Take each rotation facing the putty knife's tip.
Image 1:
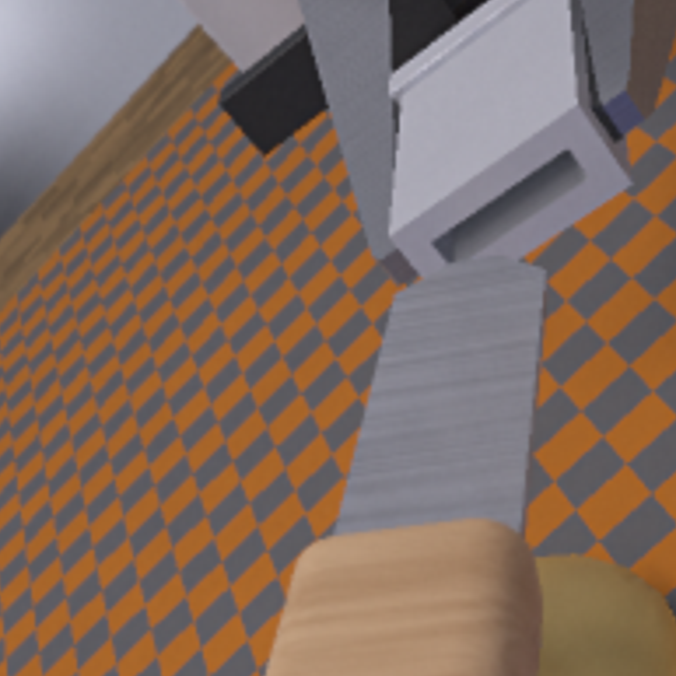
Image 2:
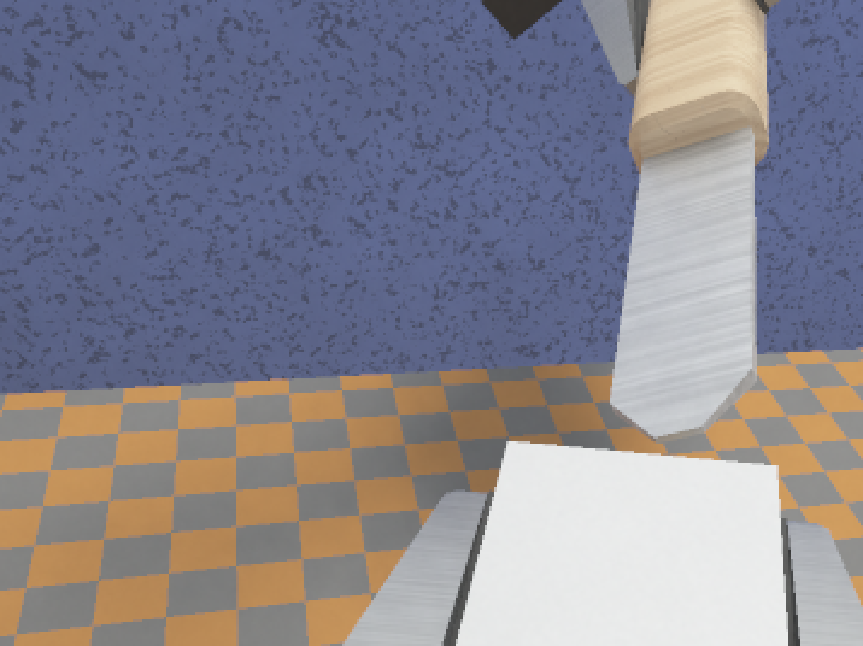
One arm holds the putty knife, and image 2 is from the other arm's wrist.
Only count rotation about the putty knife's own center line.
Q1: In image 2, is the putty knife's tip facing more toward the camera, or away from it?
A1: Toward

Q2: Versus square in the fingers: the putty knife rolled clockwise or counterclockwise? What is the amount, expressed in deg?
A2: Clockwise, 17°
